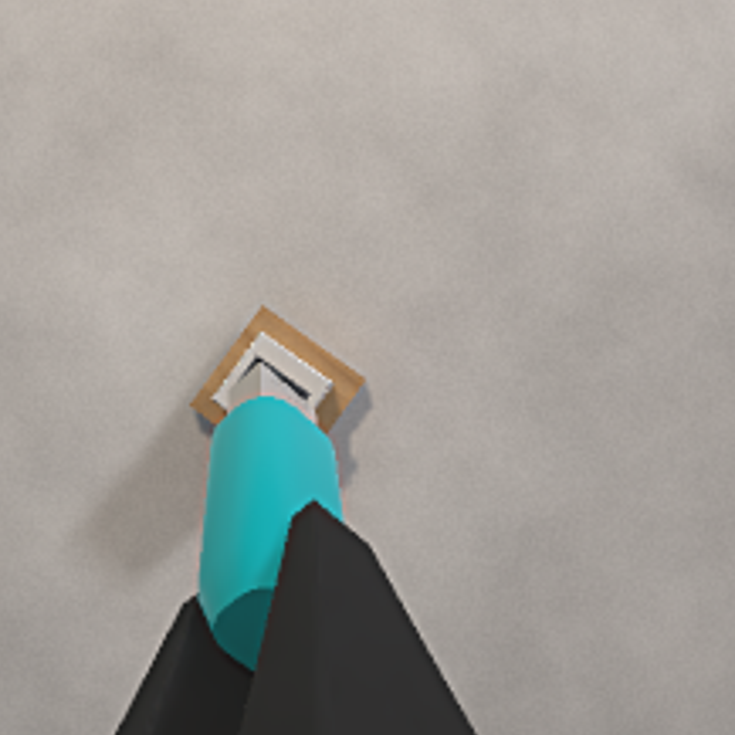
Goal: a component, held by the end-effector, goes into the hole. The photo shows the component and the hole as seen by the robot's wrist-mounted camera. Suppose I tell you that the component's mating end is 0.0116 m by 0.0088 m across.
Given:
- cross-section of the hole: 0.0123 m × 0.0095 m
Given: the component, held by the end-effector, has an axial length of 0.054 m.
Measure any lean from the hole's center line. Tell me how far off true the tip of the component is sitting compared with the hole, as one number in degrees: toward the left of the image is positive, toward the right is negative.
4°
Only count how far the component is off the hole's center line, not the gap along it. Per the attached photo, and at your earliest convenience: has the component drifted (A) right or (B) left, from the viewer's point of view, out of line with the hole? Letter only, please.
A
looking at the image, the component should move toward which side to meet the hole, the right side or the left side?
the left side
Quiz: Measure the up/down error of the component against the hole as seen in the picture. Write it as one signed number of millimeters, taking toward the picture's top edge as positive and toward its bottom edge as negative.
-2 mm
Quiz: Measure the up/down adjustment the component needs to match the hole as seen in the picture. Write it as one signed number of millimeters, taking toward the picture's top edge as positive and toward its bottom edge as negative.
+2 mm
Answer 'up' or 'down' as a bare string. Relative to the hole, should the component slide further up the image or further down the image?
up
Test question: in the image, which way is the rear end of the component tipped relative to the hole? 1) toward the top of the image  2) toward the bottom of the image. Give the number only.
2
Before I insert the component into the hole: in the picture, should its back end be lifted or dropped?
Lifted
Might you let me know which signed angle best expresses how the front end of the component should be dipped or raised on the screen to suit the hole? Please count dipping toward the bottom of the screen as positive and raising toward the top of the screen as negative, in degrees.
+28°
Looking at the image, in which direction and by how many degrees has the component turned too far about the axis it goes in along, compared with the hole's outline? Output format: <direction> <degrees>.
clockwise 10
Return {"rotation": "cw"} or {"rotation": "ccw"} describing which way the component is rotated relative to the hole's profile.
{"rotation": "cw"}
